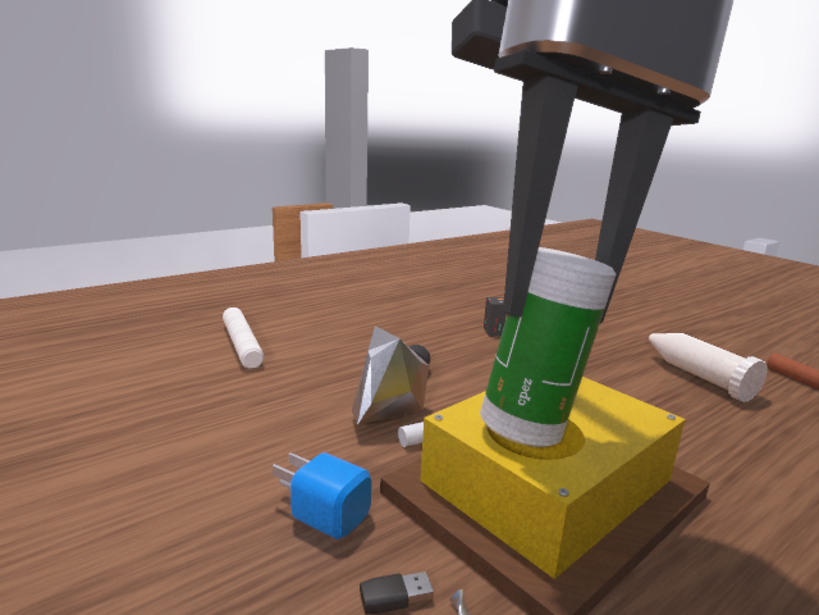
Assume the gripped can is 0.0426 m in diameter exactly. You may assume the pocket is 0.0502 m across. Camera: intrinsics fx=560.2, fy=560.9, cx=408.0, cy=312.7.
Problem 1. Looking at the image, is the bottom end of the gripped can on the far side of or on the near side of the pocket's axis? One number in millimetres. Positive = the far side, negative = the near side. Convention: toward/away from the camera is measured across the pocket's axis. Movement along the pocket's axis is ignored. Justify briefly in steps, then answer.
Bottom at (519, 426), pocket at (534, 431)
Gap along the axis ≈ 4.7 mm
Pushed straight in, it lands at (518, 434)
Its miss has a component of 6.3 px to the near side
Scale that way ≈ 1.01 px/mm
Offset = 6.3 / 1.01 = 6.2 mm
So: -6.2

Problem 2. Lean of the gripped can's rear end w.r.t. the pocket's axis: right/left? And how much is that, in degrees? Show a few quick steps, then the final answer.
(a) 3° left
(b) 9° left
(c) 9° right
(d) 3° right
Bottom at (519, 426)
50 mm back along its center line: (547, 335)
If it were straight, that would be at (531, 336)
The difference has a component of 15.9 px right
At about 2.13 px/mm, that's 15.9 / 2.13 = 7.5 mm
Its rear end leans asin(7.5 / 50) = 9° that way, so its bottom points left
So: c

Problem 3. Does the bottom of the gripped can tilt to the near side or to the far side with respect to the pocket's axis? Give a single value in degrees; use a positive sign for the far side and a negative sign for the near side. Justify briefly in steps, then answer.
If it were straight, the gripped can would be seen about 59° from end-on
It's seen about 66° from end-on
Its rear end leans 66 - 59 = 7° to the far side, so its bottom points to the near side
So: -7

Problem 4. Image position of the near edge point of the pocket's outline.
(532, 458)

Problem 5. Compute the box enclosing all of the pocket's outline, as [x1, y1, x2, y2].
[486, 406, 584, 459]

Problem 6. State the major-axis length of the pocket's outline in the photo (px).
99

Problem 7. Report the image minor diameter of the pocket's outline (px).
50

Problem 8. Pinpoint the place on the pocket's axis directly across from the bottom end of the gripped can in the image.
(535, 423)
